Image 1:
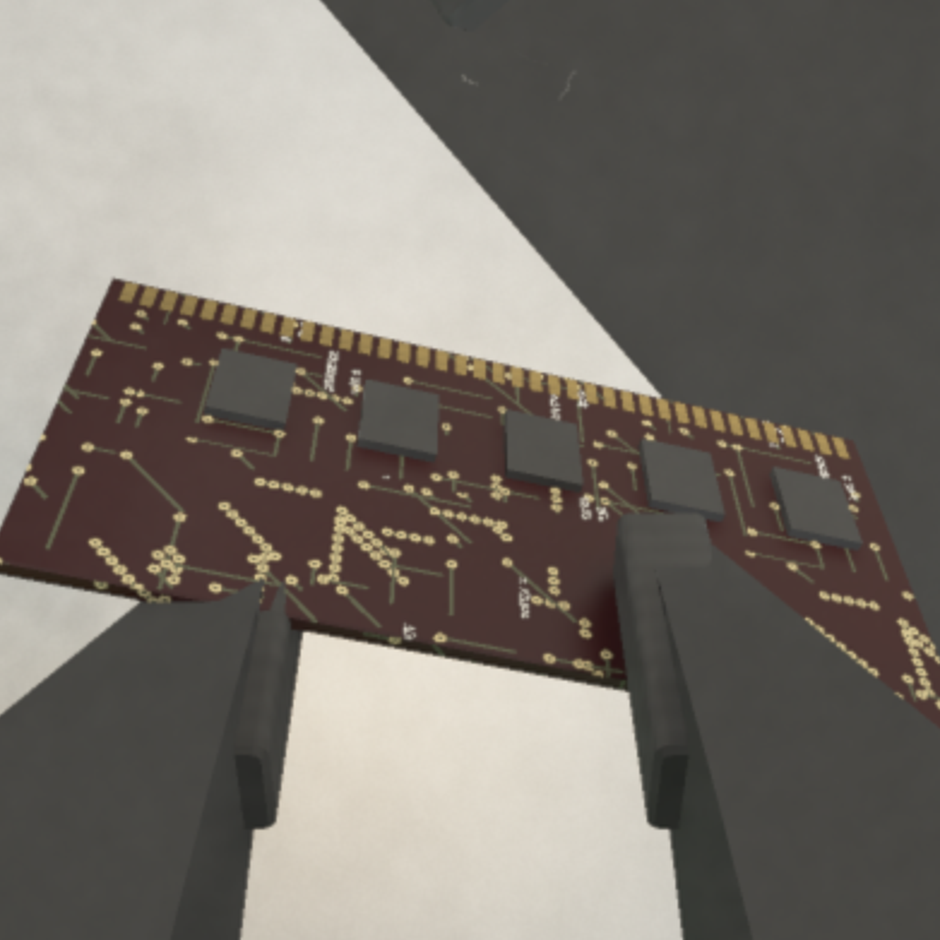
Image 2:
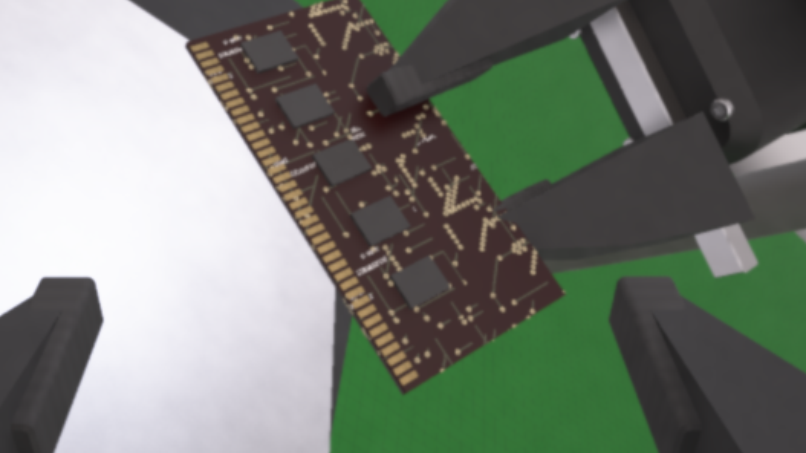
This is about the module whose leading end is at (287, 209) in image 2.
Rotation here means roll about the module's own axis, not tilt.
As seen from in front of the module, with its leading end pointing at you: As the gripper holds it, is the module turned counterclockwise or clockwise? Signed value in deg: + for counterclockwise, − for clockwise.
14.3
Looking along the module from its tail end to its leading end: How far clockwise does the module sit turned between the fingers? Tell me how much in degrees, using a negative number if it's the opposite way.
14.3
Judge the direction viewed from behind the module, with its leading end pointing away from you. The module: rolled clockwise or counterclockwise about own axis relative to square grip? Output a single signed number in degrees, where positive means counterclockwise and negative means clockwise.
-14.3
